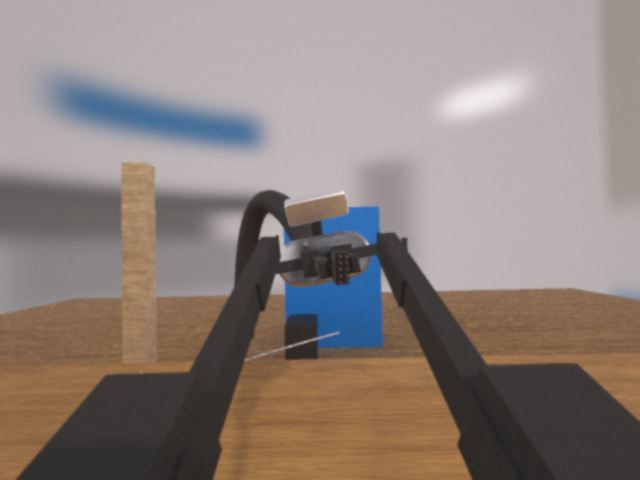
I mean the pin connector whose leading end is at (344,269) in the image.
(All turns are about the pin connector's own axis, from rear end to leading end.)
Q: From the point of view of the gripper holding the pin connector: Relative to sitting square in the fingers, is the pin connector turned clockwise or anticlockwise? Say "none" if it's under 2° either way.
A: Anticlockwise
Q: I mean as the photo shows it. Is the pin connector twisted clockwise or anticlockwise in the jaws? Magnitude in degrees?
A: 9° clockwise
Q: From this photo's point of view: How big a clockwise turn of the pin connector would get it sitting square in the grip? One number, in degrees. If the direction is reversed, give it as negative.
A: -9
